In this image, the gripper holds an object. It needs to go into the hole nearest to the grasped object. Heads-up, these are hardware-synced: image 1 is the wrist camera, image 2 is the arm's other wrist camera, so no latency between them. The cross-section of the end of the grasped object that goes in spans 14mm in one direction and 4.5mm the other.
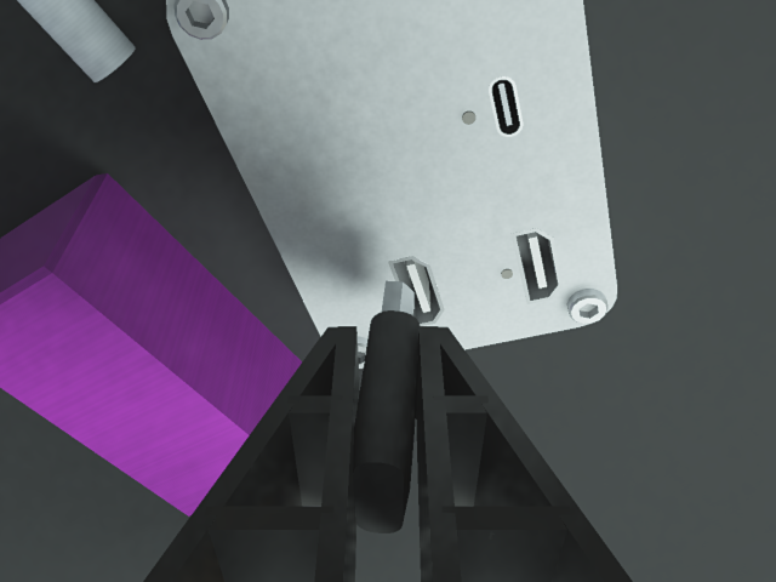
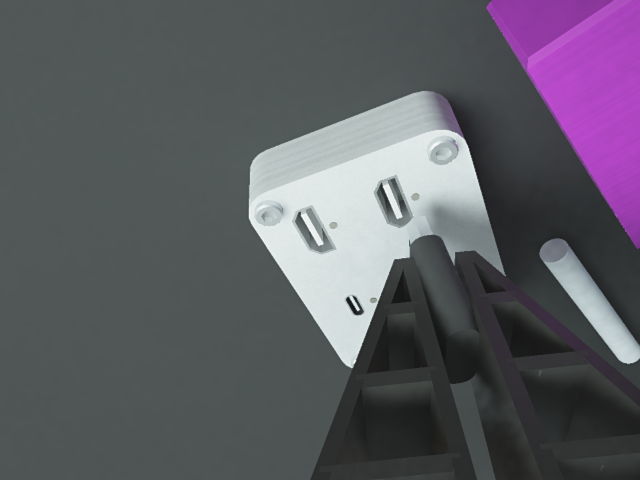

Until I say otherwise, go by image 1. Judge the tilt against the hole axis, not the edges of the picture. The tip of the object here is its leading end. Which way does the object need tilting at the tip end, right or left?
Left

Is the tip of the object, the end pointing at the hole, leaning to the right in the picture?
Yes

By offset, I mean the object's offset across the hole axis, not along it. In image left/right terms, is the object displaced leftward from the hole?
Yes

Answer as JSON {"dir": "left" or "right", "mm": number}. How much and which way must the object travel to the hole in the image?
{"dir": "right", "mm": 3.3}

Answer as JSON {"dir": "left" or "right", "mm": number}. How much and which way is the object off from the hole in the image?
{"dir": "left", "mm": 3.3}

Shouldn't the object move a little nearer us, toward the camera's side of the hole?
No

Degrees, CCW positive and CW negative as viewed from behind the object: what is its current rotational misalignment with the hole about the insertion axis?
-16°
